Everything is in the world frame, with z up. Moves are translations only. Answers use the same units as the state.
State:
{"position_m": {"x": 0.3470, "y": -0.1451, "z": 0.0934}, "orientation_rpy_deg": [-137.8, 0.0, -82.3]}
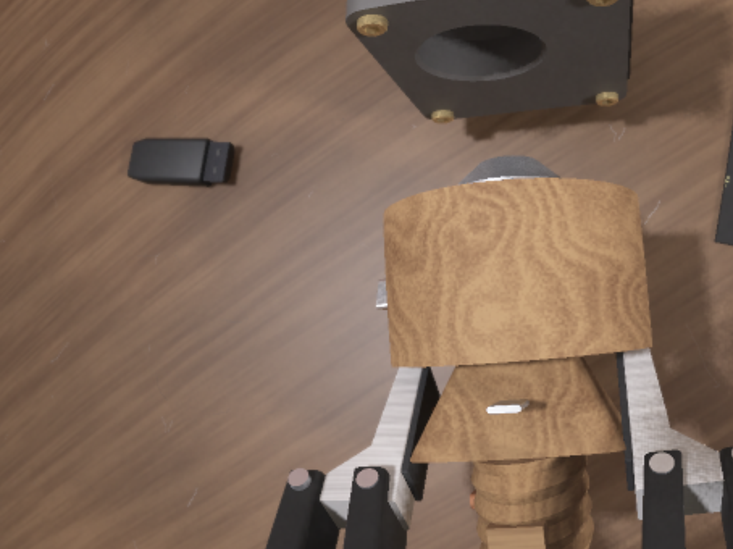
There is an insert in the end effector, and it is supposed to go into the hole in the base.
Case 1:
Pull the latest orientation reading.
[-137.8, 0.0, -82.3]
